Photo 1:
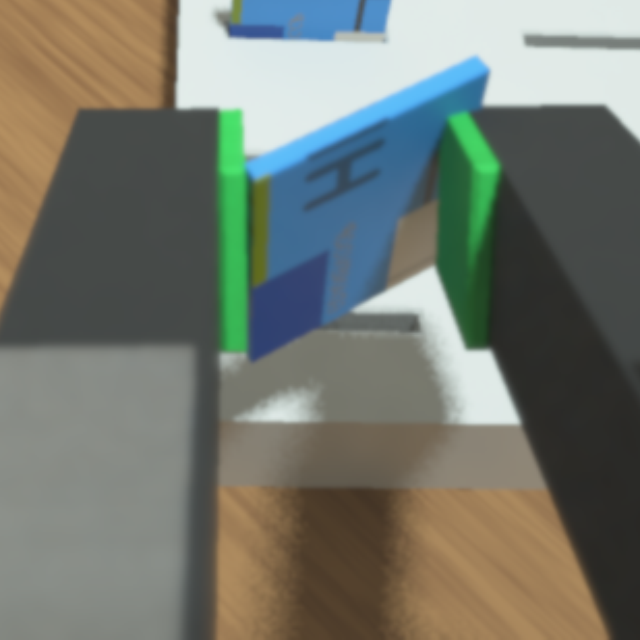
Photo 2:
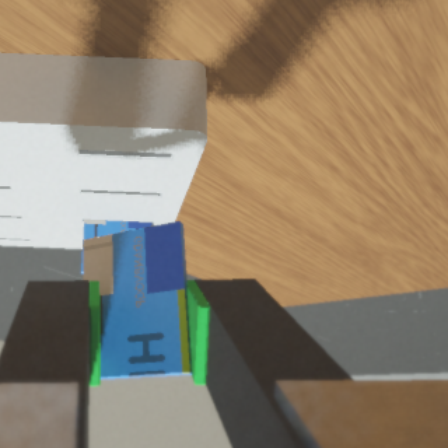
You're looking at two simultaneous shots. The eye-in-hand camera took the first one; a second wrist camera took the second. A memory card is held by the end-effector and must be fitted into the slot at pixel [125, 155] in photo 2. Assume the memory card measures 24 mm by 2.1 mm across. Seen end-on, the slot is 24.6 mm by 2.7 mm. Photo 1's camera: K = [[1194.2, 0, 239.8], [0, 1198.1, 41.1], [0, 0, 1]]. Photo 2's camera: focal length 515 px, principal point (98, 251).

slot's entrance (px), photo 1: (325, 318)
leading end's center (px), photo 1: (345, 303)
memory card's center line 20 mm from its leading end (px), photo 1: (359, 194)
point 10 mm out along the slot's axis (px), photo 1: (334, 277)
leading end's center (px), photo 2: (131, 231)
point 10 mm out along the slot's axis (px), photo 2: (124, 189)
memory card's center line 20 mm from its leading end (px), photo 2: (134, 319)
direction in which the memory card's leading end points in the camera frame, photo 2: [-0.01, -0.95, 0.31]
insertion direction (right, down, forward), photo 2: [0.05, -0.95, 0.30]
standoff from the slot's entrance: 26 mm
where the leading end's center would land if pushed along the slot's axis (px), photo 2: (134, 130)
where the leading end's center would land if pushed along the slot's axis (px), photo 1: (319, 413)

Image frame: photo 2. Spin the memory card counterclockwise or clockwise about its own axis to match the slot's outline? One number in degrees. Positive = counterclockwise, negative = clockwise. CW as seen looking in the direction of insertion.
-29

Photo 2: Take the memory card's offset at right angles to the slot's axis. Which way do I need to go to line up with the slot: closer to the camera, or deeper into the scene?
Deeper into the scene.

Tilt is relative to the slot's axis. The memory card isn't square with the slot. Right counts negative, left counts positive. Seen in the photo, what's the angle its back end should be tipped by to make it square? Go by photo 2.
3°

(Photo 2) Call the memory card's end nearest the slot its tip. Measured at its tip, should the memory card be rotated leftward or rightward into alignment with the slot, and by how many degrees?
Rightward, 3°

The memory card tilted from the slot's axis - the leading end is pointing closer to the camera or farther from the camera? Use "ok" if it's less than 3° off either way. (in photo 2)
ok

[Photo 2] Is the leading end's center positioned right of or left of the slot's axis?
right

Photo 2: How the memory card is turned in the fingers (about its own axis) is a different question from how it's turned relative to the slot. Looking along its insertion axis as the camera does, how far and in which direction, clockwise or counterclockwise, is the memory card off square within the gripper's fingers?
It's 29° counterclockwise off square in the fingers.

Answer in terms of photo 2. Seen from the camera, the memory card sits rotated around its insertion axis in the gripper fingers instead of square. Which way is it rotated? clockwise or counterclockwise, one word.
counterclockwise
